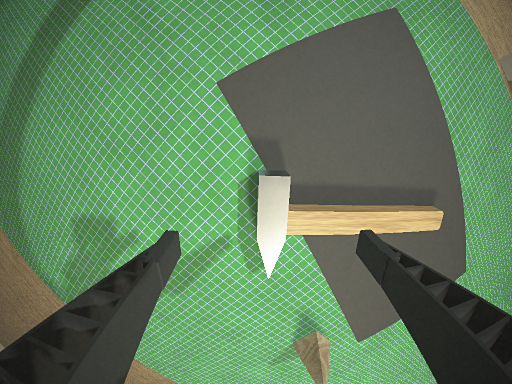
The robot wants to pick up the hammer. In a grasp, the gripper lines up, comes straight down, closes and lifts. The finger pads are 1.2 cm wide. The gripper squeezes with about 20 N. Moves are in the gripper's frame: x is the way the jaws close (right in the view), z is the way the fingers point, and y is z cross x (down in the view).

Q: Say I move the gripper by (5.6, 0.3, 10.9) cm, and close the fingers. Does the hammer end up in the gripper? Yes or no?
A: No

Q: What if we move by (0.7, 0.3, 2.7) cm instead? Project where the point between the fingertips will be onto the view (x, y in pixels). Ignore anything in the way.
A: (279, 229)

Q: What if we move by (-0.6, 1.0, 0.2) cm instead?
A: (260, 258)

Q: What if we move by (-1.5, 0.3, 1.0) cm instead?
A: (243, 241)

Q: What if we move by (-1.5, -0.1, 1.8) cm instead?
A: (244, 228)
